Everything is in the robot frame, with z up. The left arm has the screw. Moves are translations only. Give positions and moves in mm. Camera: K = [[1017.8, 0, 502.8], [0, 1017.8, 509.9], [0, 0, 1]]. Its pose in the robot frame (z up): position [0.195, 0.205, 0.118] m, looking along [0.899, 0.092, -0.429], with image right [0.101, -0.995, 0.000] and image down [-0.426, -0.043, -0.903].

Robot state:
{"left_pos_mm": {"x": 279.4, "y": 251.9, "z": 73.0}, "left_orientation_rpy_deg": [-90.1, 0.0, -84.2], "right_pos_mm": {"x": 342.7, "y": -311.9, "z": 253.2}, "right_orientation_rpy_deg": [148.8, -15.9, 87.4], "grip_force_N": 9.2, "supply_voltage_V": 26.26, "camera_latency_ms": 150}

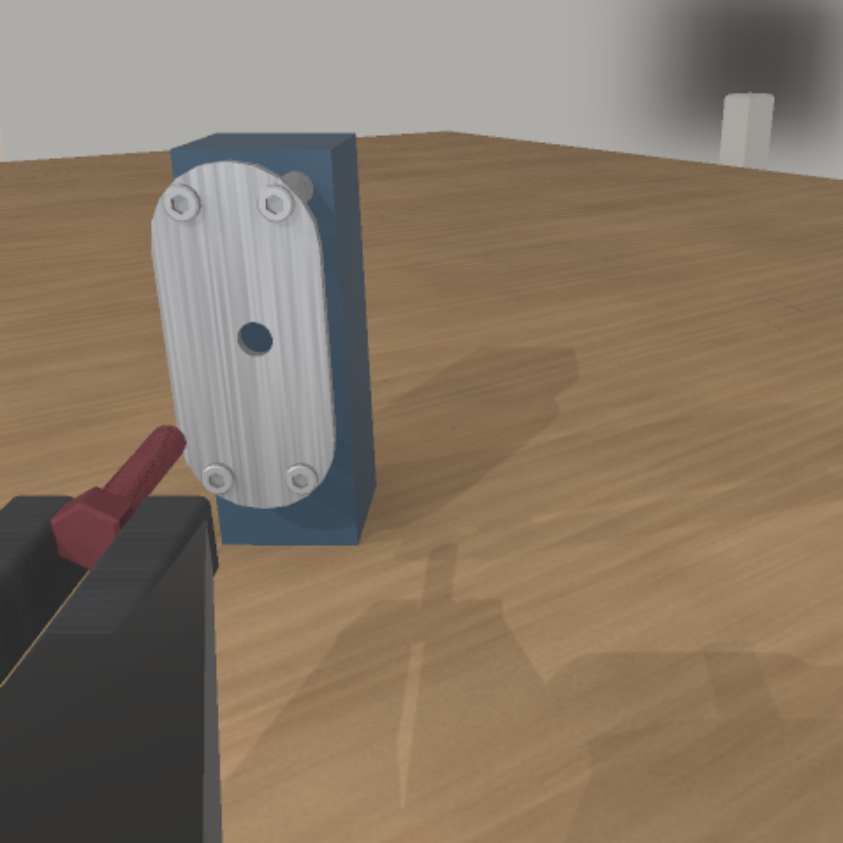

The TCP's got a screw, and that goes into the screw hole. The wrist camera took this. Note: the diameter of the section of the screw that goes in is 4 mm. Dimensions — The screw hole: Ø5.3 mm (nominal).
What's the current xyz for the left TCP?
{"x": 279.4, "y": 251.9, "z": 73.0}
